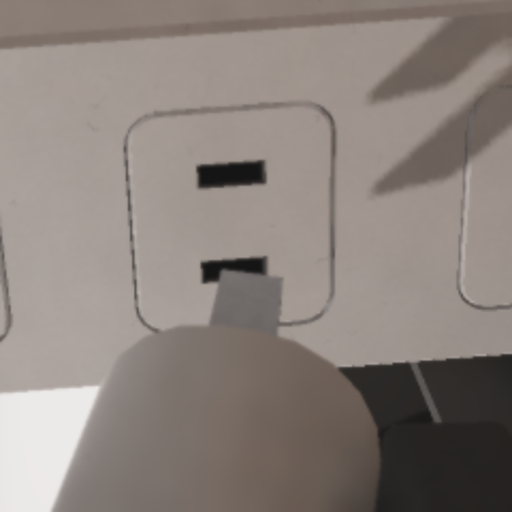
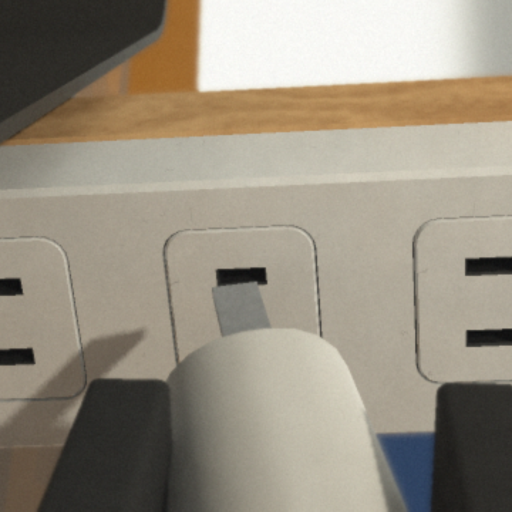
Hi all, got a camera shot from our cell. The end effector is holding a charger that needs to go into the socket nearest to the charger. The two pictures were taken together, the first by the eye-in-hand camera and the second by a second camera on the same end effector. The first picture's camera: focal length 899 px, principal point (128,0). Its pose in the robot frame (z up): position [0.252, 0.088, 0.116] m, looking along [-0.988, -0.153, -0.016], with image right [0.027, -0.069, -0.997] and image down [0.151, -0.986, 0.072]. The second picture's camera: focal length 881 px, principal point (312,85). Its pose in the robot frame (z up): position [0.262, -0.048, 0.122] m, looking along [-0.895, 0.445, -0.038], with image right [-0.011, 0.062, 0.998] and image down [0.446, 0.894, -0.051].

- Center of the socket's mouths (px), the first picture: (233,223)
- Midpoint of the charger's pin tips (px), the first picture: (249,332)
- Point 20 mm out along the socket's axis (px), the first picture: (264,338)
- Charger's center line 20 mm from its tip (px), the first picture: (228,470)
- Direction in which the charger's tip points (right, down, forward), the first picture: [0.22, -0.23, 0.95]
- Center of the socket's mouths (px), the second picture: (244,312)
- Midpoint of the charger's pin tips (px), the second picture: (235,324)
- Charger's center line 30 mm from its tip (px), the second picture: (276,486)
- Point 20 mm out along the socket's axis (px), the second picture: (230,391)
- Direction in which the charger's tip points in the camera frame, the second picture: [-0.24, -0.36, 0.90]
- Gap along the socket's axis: 12 mm
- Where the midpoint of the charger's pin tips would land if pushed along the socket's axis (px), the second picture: (243,281)
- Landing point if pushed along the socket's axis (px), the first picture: (232,263)
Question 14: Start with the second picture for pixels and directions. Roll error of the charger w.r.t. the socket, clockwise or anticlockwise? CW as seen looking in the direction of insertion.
Clockwise
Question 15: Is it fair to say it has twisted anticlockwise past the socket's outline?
No
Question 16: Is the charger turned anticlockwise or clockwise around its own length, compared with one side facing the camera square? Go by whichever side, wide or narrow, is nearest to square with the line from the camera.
Clockwise
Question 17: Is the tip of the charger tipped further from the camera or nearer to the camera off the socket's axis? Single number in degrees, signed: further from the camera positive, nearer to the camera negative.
-1.9
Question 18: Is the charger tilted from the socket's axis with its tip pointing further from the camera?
No
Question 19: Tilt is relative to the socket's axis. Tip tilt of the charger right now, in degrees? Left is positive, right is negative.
+15.4°
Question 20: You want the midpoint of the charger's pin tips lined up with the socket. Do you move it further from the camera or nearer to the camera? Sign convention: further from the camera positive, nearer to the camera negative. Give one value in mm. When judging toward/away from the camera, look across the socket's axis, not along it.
5
